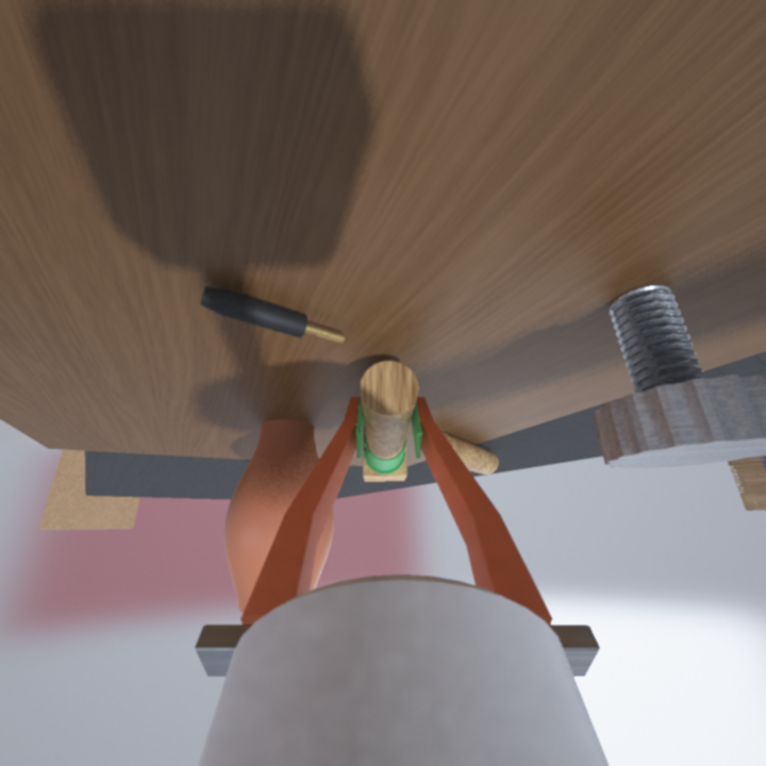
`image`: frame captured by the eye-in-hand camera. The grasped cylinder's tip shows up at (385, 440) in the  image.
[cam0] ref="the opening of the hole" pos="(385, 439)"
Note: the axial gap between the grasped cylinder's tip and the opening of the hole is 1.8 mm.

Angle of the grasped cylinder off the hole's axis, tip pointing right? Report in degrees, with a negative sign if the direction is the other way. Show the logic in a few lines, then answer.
Tip at (385, 440)
50 mm back along its center line: (387, 420)
If it were straight, that would be at (387, 420)
The difference has a component of 0.0 px left
At about 1.75 px/mm, that's 0.0 / 1.75 = 0.0 mm
Its rear end leans asin(0.0 / 50) = 0° that way
So: 0
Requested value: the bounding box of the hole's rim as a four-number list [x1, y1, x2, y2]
[366, 420, 404, 458]
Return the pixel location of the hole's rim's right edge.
(404, 439)
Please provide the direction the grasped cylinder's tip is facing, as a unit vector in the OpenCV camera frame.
[0.00, 0.37, 0.93]
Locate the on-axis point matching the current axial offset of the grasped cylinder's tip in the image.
(385, 438)
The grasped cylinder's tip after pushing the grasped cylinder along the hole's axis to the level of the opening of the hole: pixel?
(385, 441)
